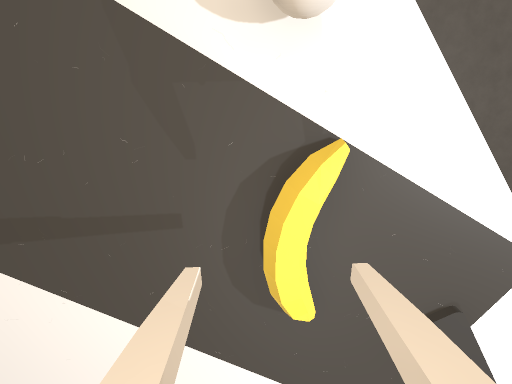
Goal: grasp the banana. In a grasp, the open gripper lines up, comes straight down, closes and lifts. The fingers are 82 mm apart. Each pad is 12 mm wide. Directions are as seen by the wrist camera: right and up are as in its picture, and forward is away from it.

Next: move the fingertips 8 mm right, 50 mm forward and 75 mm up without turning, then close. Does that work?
No
